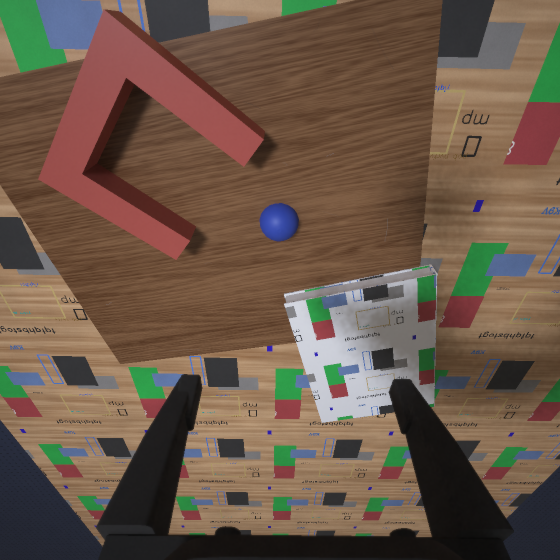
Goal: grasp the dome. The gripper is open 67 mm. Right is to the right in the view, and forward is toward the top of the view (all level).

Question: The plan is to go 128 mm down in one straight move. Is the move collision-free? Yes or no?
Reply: Yes
